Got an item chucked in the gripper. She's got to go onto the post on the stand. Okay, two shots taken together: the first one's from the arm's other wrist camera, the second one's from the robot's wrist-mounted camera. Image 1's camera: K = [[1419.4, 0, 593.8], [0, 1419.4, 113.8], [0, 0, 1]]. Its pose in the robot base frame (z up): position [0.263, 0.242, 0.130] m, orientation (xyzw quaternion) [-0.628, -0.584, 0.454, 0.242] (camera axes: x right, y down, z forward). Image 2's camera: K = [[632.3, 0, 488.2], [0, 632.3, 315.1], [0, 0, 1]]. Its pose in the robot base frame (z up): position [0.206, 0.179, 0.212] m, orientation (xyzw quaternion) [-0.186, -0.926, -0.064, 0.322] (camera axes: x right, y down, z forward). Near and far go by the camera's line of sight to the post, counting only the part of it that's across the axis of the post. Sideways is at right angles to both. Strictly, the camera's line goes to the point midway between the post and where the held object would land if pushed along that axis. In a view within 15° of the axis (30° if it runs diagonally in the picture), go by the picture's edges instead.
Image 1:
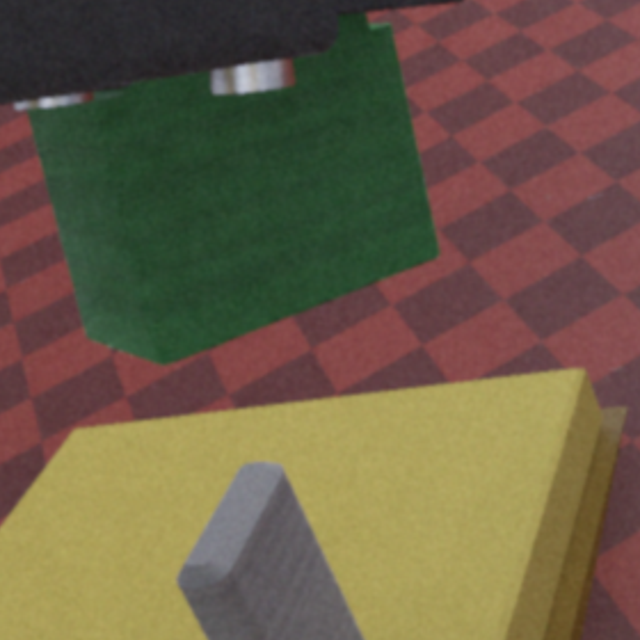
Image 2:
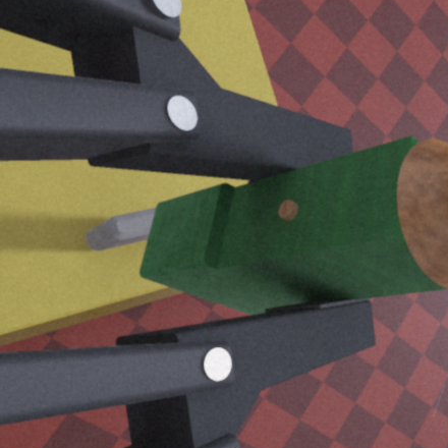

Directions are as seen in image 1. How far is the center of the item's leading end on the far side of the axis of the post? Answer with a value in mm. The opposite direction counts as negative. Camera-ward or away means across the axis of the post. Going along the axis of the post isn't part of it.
-5.9

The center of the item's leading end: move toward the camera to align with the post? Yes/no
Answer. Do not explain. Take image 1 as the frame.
No

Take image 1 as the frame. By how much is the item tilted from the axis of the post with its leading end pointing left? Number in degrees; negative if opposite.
11

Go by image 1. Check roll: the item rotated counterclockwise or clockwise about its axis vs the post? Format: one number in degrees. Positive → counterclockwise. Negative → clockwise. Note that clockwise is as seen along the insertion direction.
-34

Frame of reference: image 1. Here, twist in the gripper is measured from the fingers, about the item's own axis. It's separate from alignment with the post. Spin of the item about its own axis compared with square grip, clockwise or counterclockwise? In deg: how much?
24° clockwise

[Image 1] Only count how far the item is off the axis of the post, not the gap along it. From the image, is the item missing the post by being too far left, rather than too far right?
No

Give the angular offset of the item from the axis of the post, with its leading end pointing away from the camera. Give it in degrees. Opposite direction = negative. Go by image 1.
-11
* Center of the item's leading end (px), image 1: [268, 297]
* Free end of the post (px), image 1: [226, 511]
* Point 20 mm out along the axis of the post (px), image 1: [143, 345]
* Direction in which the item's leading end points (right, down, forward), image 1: [0.18, 0.97, 0.18]
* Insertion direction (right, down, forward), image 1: [0.27, 0.87, 0.41]
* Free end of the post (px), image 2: [149, 220]
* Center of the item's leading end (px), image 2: [208, 261]
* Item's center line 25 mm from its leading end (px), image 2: [284, 247]
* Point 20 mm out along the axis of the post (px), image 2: [175, 208]
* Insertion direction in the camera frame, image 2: [-0.67, 0.02, 0.74]
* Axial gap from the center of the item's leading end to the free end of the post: 21.8 mm
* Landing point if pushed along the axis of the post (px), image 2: [178, 269]
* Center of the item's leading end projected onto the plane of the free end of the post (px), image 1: [352, 483]

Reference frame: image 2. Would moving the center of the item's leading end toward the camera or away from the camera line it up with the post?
Toward

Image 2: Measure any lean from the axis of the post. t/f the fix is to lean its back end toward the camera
true

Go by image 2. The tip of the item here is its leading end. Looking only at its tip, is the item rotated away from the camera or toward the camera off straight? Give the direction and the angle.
Toward the camera, 15°
